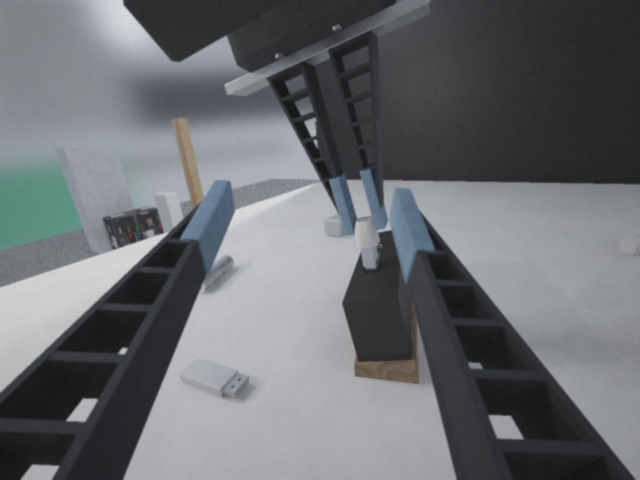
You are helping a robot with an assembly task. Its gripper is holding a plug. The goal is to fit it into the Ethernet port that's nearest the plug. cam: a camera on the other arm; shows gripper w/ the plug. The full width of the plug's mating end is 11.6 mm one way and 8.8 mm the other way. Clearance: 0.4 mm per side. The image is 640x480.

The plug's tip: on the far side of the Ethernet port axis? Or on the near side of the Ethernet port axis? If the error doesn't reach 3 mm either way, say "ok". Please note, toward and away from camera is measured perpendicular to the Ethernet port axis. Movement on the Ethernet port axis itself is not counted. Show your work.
Tip at (372, 265), Ethernet port at (372, 267)
Gap along the axis ≈ 1.5 mm
Pushed straight in, it lands at (372, 267)
Its miss has a component of 0.6 px to the far side
Scale that way ≈ 0.6 px/mm
Offset = 0.6 / 0.6 = 1.0 mm
Answer: ok

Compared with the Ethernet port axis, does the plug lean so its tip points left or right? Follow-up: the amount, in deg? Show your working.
Tip at (372, 265)
30 mm back along its center line: (365, 223)
If it were straight, that would be at (362, 223)
The difference has a component of 2.9 px right
At about 1.56 px/mm, that's 2.9 / 1.56 = 1.9 mm
Its tail end leans asin(1.9 / 30) = 4° that way, so its tip points left
Answer: left, 4 degrees

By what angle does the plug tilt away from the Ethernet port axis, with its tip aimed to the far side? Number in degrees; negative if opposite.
1

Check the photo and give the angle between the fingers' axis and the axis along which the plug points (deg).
5 degrees

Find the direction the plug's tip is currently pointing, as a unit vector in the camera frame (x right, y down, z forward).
[0.21, 0.93, 0.30]
